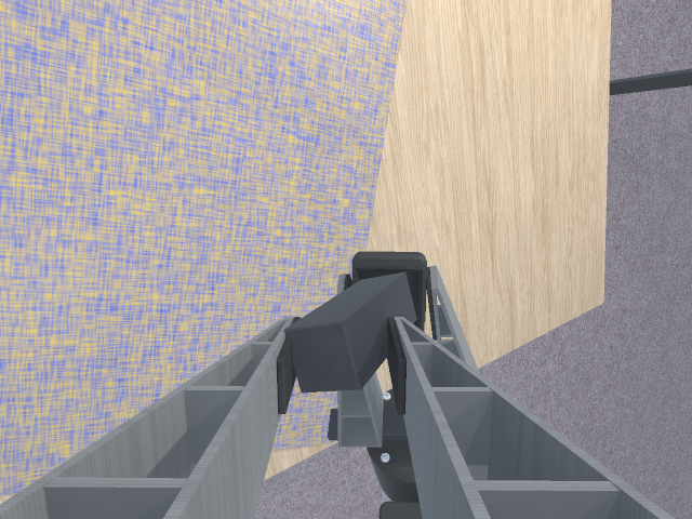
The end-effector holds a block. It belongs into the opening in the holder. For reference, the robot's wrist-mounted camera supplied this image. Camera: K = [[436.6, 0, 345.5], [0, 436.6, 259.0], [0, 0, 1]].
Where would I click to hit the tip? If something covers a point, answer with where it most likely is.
(388, 298)

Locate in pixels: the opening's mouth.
(388, 301)

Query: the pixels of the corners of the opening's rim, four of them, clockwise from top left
(358, 271), (419, 273), (417, 330), (358, 328)

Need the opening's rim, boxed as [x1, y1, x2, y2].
[358, 271, 419, 330]

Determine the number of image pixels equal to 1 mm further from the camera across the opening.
2.5

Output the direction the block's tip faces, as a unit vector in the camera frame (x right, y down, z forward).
[0.40, -0.20, 0.90]

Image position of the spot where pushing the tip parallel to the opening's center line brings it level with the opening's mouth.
(388, 296)

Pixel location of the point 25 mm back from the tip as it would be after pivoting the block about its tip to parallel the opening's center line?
(387, 320)

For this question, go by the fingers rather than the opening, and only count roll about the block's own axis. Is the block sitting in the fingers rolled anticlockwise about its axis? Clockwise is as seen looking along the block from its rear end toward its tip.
yes

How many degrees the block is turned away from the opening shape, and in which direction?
15° counterclockwise

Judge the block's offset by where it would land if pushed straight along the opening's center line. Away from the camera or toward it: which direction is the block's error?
Toward the camera.

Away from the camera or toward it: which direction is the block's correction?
Away from the camera.

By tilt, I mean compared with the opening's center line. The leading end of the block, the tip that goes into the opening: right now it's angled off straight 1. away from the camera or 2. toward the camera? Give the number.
2

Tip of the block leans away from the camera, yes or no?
No
